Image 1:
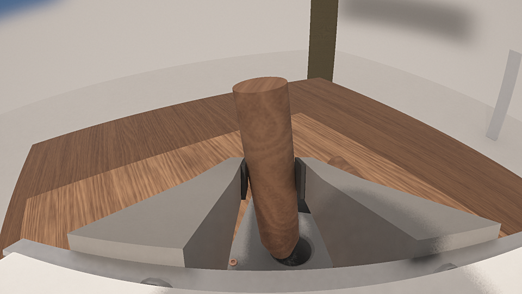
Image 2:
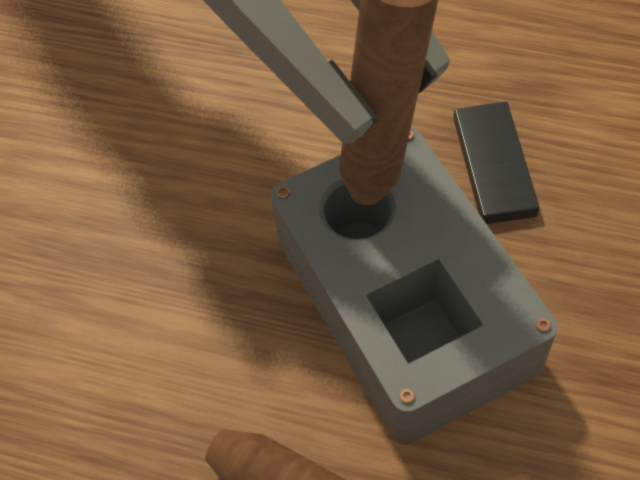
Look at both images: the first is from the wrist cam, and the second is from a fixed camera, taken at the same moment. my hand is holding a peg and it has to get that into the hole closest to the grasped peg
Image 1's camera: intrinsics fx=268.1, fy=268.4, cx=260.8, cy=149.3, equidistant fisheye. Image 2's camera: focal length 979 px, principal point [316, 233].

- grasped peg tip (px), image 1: [281, 250]
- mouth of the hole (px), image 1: [292, 248]
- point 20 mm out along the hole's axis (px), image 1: [294, 228]
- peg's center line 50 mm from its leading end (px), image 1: [274, 193]
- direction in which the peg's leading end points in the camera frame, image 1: [0.13, 0.86, 0.49]
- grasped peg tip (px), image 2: [366, 191]
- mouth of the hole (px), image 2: [357, 207]
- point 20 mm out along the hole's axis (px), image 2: [356, 179]
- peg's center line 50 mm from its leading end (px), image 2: [380, 109]
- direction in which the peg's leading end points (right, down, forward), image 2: [-0.06, 0.56, 0.83]
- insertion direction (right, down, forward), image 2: [0.06, 0.51, 0.86]
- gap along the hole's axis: 0.0011 m
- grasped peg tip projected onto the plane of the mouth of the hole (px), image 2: [366, 192]
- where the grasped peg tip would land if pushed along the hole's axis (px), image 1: [281, 251]

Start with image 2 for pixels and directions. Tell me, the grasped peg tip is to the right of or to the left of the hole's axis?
right

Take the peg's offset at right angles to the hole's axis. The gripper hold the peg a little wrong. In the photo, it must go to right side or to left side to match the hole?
Left side

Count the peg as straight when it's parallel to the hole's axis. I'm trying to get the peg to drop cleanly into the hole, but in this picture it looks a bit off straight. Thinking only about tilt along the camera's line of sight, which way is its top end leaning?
Away from the camera

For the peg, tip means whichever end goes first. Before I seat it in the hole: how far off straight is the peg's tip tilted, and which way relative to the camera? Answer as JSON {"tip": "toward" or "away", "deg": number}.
{"tip": "toward", "deg": 3}

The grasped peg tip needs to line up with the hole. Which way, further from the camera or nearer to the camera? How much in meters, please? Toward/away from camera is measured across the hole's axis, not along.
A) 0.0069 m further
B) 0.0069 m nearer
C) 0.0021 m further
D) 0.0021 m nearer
B

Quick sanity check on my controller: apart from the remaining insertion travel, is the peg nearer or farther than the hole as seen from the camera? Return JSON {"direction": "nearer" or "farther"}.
{"direction": "farther"}

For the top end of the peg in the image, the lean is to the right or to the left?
right

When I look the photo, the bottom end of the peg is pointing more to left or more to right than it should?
left
